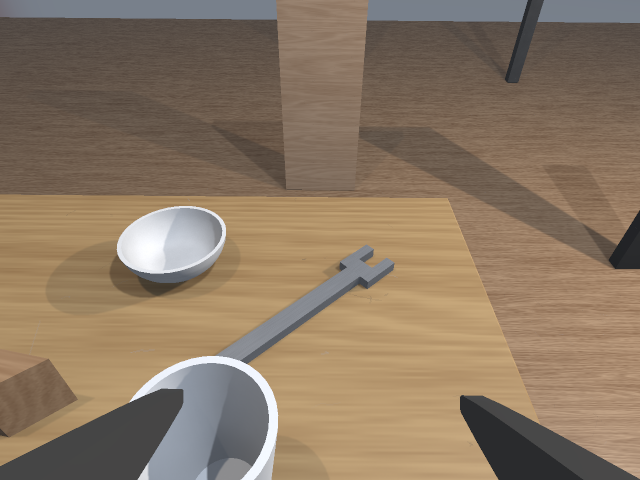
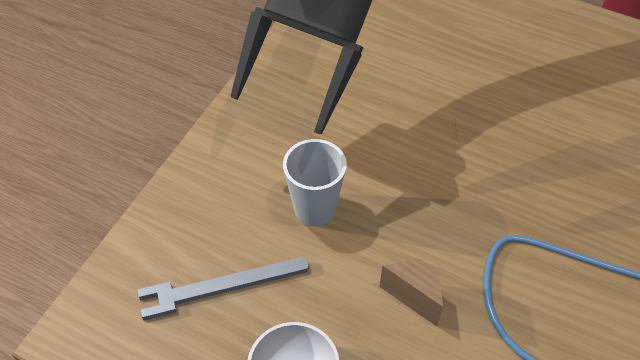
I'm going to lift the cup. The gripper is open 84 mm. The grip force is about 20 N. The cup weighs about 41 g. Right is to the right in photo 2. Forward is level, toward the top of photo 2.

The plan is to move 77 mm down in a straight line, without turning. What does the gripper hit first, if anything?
The cup
